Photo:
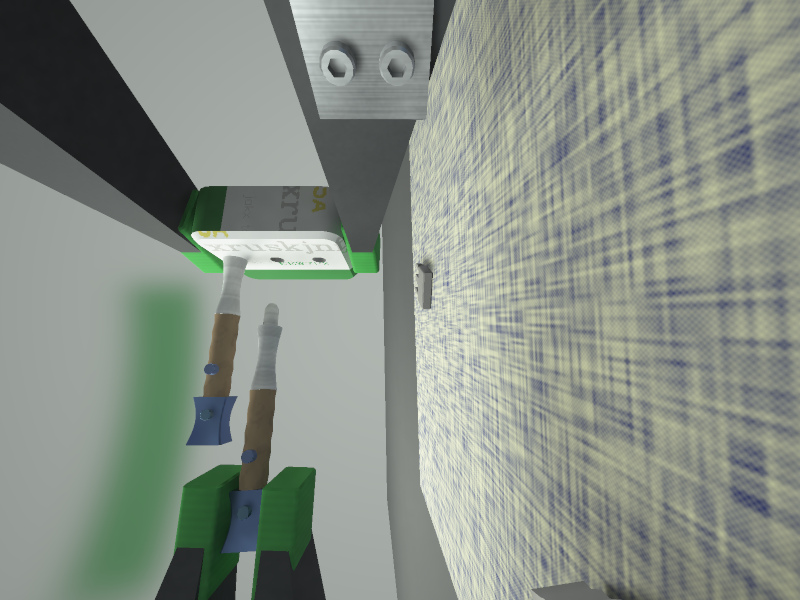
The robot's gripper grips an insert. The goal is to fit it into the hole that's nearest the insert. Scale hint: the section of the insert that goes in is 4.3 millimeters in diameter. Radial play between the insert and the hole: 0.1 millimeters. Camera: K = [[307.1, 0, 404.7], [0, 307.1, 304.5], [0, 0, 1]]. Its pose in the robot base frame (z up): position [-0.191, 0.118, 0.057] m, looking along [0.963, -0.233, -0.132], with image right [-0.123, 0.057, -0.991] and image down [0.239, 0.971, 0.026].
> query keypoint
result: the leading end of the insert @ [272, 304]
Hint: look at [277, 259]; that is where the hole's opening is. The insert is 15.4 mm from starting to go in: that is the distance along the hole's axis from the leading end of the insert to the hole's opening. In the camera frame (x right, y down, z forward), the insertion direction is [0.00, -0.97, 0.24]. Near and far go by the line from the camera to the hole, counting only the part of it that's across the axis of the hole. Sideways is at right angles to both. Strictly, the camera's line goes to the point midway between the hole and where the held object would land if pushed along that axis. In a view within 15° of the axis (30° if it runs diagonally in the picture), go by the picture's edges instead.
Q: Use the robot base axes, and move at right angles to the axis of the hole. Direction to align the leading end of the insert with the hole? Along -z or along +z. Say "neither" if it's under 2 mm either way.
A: neither
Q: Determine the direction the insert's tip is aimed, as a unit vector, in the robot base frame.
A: [0.12, -0.99, -0.02]
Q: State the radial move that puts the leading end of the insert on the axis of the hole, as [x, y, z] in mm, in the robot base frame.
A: [0.1, 0.0, 0.0]
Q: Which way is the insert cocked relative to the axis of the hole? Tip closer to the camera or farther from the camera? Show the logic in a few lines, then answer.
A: If it were straight, the insert would be seen about 77° from end-on
It's seen about 70° from end-on
Its tail end leans 77 - 70 = 7° closer to the camera, so its tip points farther from the camera
Answer: farther
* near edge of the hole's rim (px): [277, 257]
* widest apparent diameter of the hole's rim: 15 px
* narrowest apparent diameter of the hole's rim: 5 px
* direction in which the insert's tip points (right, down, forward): [-0.05, -0.94, 0.35]
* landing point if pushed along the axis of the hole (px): [277, 259]
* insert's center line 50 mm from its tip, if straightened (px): [254, 474]
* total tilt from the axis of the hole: 7°
